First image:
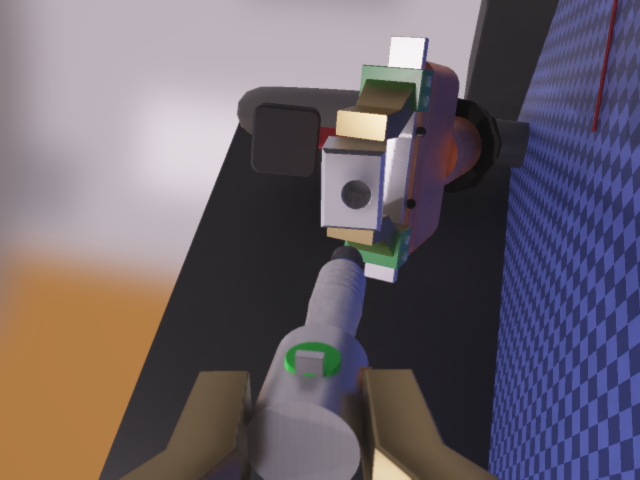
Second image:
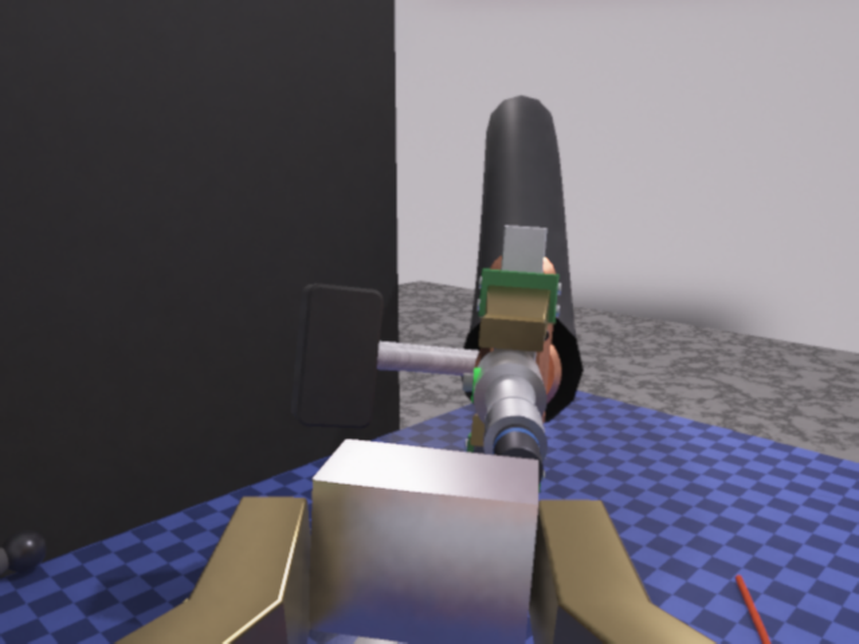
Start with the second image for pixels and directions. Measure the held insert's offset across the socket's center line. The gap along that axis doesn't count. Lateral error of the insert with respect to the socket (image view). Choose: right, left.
Right

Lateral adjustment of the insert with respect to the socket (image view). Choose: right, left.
Left

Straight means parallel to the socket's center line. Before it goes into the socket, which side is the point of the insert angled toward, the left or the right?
It's angled toward the right.

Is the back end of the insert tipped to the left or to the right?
left

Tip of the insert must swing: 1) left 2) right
1
